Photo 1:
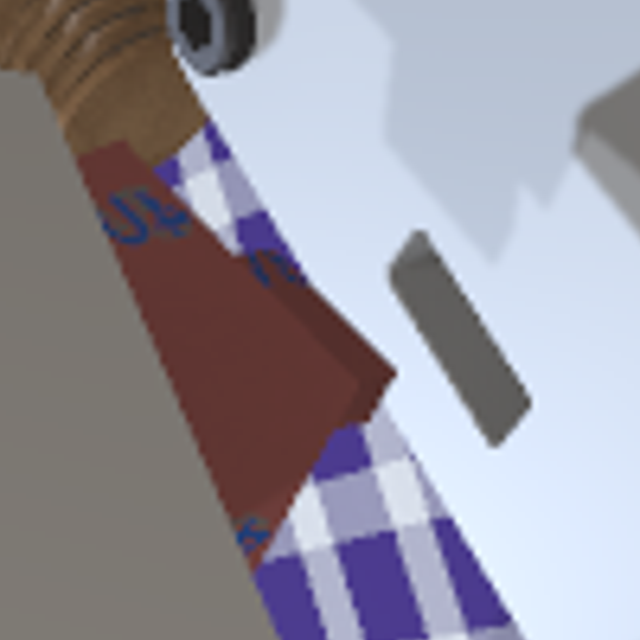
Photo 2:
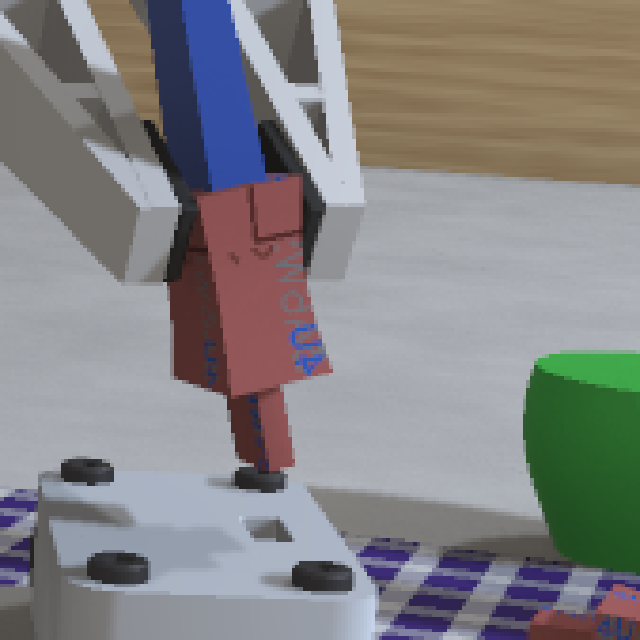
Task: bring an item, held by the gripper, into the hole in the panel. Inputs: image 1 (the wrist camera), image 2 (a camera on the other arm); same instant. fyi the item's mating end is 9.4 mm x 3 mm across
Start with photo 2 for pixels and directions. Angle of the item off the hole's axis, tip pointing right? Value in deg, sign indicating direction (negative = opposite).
13.8
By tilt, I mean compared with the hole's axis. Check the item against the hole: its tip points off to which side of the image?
Right
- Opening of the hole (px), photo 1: (455, 336)
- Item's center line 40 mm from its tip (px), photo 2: (202, 92)
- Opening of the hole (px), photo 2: (266, 528)
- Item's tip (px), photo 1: (325, 333)
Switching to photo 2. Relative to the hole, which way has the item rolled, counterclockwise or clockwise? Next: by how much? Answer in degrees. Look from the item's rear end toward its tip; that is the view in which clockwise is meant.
Counterclockwise, 14.3°
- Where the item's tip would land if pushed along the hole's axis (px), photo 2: (260, 531)
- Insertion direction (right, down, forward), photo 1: [0.85, -0.14, 0.51]
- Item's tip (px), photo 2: (265, 462)
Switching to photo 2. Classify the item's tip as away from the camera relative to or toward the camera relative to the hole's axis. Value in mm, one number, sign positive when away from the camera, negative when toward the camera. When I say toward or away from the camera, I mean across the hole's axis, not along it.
-2
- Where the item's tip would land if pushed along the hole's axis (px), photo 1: (446, 300)
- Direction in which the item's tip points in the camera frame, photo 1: [0.74, 0.01, 0.67]
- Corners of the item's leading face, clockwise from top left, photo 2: (238, 459), (261, 453), (294, 465), (269, 472)
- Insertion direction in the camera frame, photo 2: [-0.06, 0.98, 0.21]
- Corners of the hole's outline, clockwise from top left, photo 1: (418, 225), (532, 403), (493, 450), (384, 274)
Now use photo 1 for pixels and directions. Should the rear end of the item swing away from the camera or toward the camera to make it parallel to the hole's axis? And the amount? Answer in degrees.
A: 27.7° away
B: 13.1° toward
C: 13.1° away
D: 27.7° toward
C
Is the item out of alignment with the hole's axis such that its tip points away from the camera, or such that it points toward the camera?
Away
